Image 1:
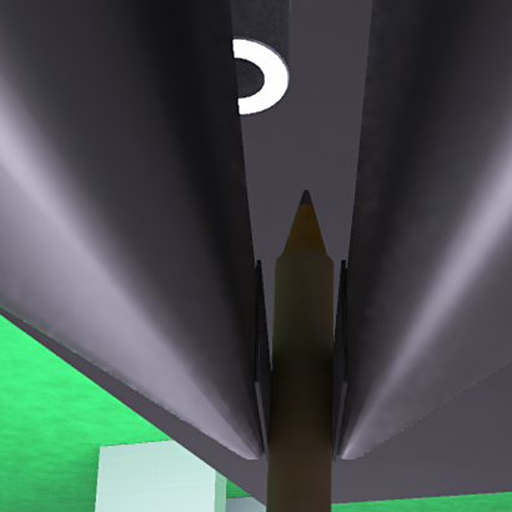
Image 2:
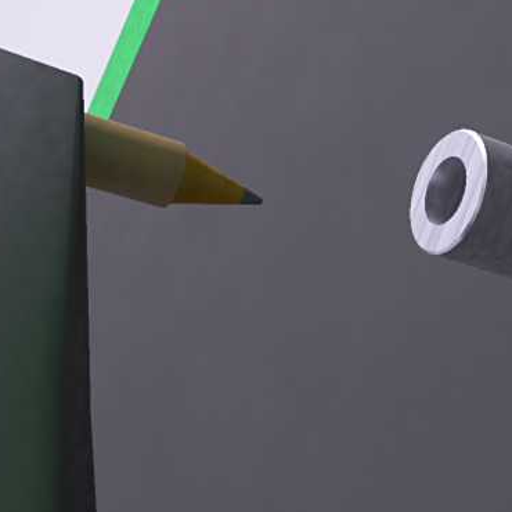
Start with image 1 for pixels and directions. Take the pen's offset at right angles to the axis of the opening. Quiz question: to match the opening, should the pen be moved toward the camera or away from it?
Away from it
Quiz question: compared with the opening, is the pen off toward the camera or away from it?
Toward it
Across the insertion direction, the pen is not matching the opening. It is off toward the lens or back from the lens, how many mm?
Toward the lens, 1.6 mm.
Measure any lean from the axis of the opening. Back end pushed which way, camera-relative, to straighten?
Away from the camera.
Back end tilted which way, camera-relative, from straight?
Toward the camera.
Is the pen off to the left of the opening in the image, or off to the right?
It's off to the right.
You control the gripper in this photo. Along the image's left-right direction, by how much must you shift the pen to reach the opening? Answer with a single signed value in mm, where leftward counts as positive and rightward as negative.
+13.2 mm
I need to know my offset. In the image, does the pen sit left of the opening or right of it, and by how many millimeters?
Right of it, 13.2 mm
